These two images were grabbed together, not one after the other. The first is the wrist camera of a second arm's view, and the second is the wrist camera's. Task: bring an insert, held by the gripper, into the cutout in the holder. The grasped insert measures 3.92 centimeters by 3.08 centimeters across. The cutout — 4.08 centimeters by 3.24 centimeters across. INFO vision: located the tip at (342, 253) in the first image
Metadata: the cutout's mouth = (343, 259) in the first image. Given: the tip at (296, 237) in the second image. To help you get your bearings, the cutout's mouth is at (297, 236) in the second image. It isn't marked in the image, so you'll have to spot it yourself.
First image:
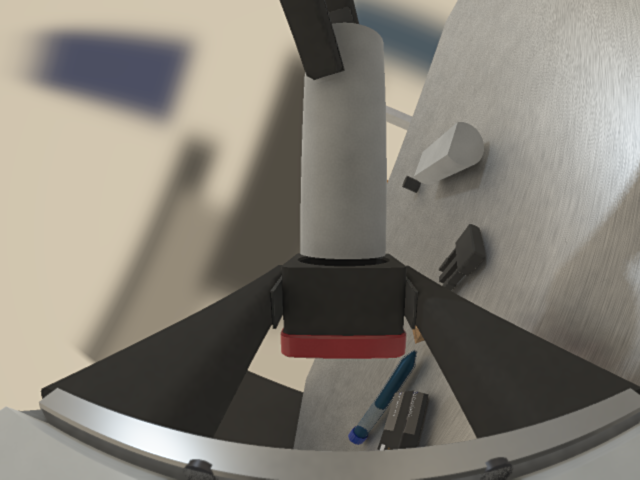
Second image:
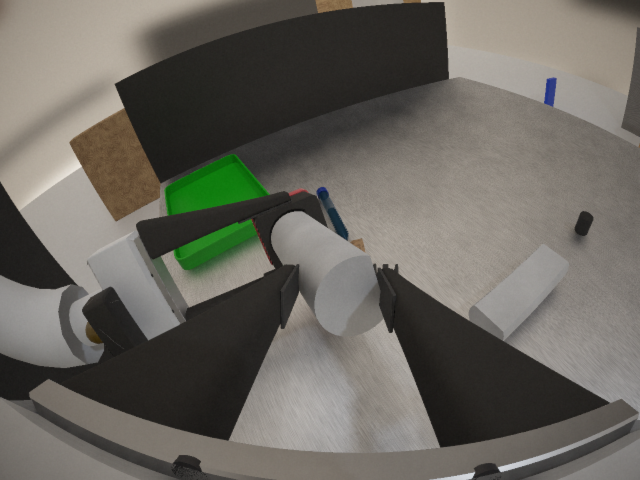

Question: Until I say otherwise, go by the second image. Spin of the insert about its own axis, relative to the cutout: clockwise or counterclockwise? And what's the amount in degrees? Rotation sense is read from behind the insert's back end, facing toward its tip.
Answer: 0 degrees

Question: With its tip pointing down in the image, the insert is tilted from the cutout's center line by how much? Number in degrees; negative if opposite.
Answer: -1

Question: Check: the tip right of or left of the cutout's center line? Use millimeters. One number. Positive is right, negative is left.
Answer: -0.9

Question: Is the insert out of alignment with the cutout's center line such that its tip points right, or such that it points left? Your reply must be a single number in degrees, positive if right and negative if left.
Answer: 0
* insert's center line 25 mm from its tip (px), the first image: (343, 198)
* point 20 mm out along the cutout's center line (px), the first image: (343, 216)
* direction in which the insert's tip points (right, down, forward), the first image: [-0.01, 1.00, 0.05]
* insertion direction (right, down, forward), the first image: [0.00, 1.00, 0.05]
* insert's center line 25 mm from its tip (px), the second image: (306, 246)
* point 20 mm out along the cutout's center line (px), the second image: (304, 243)
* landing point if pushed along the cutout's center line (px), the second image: (296, 236)
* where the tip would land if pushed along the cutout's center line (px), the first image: (342, 259)

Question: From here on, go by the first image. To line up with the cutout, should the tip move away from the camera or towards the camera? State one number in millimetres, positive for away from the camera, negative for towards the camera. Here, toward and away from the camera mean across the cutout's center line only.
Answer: 0.8
